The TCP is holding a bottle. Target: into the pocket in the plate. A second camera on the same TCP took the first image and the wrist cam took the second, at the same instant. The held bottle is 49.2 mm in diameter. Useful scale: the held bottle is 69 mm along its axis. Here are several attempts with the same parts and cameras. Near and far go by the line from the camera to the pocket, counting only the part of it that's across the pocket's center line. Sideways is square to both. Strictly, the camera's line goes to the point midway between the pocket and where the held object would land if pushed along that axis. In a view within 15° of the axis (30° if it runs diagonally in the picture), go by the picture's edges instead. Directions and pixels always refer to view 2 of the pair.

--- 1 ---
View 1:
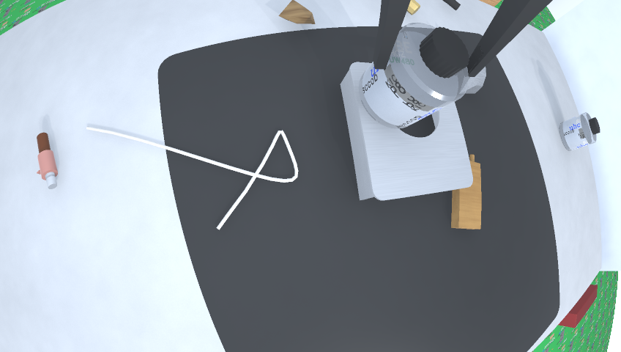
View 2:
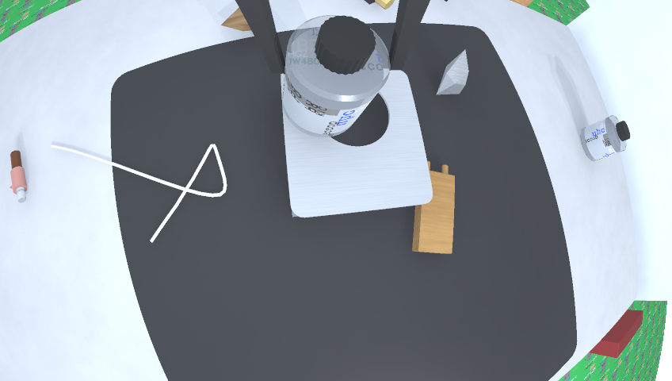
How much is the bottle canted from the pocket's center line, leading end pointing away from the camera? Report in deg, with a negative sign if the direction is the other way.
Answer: 4
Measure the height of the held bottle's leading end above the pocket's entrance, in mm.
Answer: 4.3

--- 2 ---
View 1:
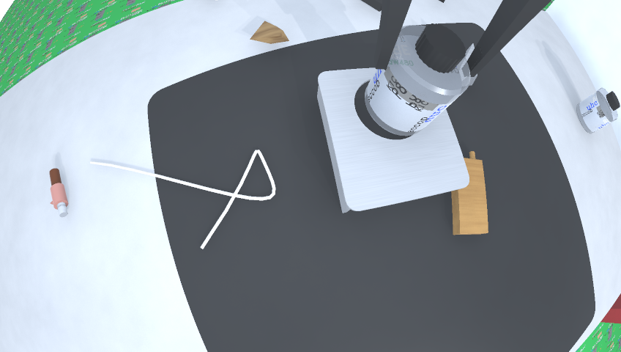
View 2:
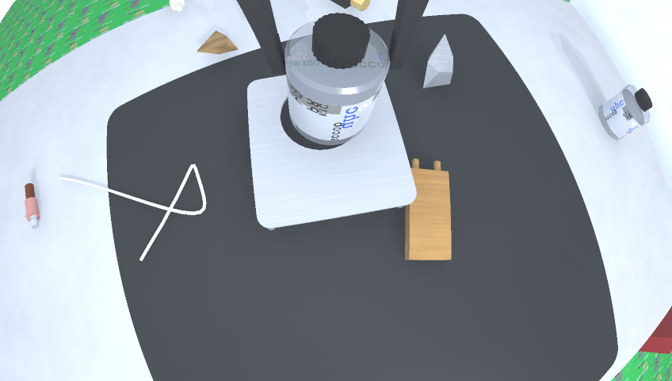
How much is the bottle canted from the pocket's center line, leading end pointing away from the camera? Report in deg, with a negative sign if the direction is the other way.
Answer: 1
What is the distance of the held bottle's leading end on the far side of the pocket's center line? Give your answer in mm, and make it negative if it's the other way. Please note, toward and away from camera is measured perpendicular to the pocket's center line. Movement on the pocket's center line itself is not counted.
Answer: 0.8
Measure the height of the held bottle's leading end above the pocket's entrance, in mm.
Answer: 1.4

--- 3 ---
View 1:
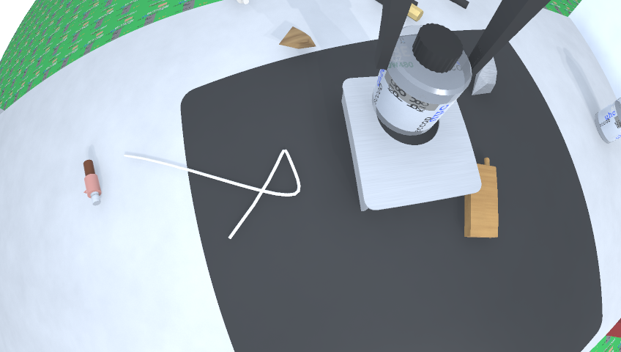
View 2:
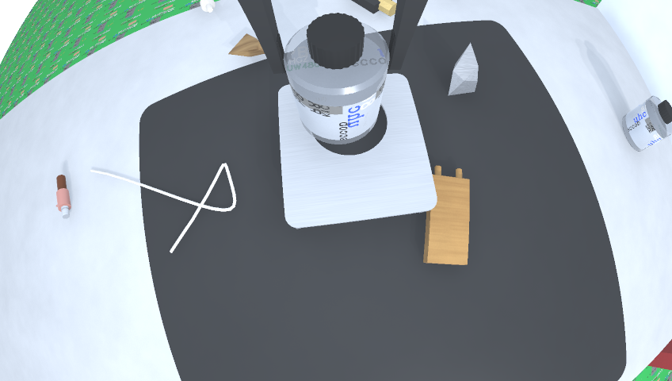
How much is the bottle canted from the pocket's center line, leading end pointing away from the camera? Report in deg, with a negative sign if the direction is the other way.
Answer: 1
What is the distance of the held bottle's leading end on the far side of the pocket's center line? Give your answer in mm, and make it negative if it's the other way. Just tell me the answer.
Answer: 1.2
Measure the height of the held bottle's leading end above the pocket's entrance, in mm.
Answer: 9.8
